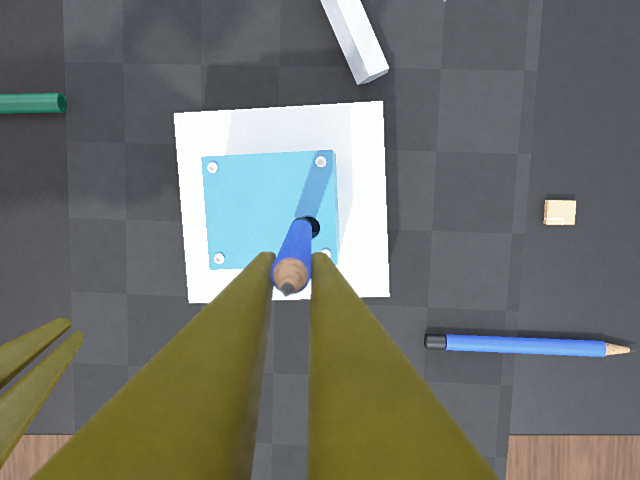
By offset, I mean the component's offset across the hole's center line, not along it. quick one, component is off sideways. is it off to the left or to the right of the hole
to the left
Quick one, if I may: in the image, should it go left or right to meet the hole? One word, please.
right
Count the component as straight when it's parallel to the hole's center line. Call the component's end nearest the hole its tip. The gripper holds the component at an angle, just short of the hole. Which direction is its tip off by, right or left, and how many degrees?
Left, 4.3 degrees
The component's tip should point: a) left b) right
b
